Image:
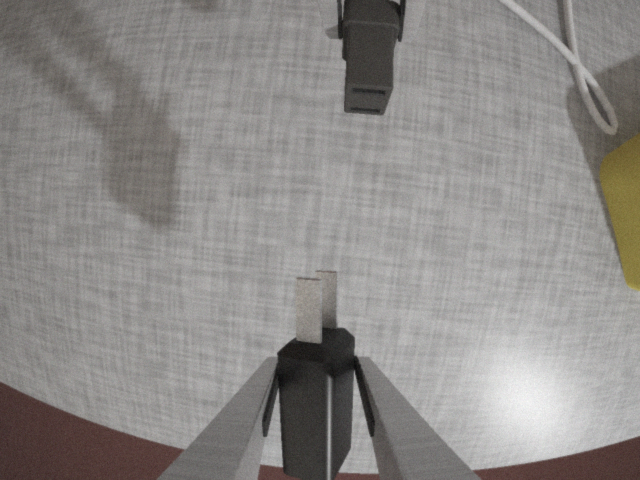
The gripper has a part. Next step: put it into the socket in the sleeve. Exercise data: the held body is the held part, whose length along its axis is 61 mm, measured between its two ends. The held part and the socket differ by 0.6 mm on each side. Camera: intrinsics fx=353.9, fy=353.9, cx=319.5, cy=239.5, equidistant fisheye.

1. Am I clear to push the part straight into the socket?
Not yet. Tilt the part's tail end 4 degrees to the left and 3 degrees nearer to the camera, pivoting on its tip. Turn it 18 degrees clockwise, as seen from its tail end. Move the part 9.2 mm to the right and 3.9 mm nearer to the camera. Then guide it straight in.

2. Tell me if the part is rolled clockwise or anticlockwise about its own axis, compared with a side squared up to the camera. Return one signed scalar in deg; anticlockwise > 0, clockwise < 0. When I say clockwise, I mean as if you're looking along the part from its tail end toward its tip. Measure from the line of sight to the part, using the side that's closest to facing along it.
21

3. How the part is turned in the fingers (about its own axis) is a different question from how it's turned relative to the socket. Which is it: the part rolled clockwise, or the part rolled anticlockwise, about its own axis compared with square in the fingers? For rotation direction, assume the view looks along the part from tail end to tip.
Anticlockwise
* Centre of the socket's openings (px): [366, 101]
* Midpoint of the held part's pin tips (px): [318, 274]
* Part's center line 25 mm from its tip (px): [318, 364]
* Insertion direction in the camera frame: [0.08, -1.00, 0.00]
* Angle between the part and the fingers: 90 degrees
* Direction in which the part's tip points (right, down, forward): [0.00, -1.00, -0.06]
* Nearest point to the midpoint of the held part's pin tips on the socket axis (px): [354, 278]
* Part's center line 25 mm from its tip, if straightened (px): [311, 366]
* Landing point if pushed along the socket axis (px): [331, 104]
